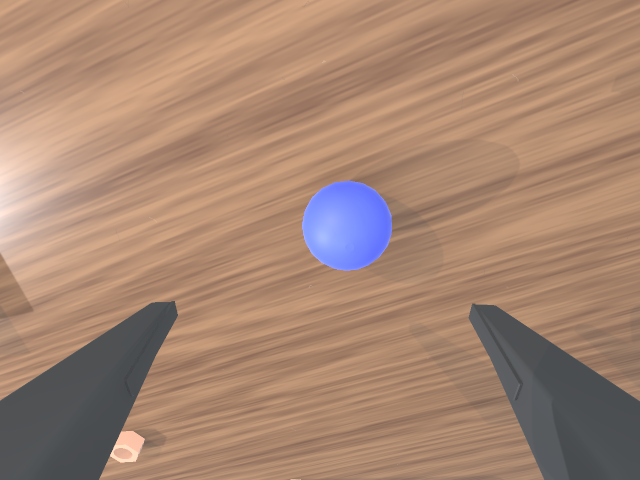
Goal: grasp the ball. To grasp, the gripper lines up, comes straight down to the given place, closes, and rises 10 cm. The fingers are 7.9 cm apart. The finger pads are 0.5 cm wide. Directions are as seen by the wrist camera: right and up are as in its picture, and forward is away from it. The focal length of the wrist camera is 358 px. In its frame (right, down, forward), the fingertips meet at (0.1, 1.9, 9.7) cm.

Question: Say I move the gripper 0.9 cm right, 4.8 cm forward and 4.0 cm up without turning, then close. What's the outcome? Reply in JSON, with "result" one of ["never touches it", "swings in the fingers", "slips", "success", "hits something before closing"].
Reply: {"result": "slips"}

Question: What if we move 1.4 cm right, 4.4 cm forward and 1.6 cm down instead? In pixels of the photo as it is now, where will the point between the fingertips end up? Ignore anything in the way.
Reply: (358, 329)

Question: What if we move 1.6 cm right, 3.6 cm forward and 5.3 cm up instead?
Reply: (364, 146)

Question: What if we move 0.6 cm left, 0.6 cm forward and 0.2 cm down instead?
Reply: (301, 312)

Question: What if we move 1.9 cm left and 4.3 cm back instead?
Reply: (197, 363)
